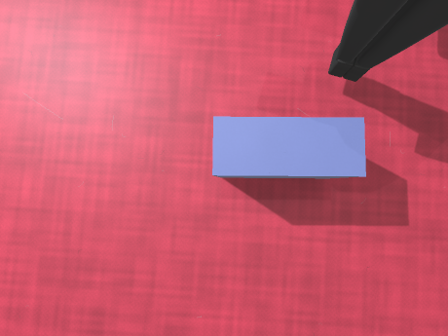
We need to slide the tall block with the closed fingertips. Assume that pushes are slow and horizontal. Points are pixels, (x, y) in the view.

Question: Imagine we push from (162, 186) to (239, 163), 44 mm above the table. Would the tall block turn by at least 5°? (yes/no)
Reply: no
